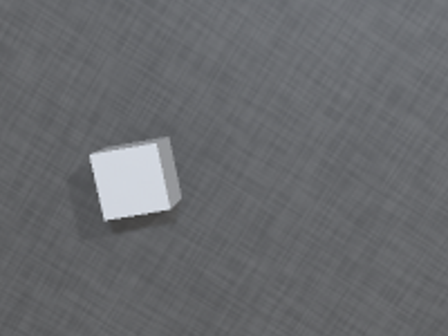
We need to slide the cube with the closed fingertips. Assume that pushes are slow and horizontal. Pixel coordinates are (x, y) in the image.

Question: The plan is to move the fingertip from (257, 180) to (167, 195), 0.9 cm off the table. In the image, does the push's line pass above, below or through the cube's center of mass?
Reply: Below it

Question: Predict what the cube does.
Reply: It slides, and turns clockwise by about 10° (seen from above).
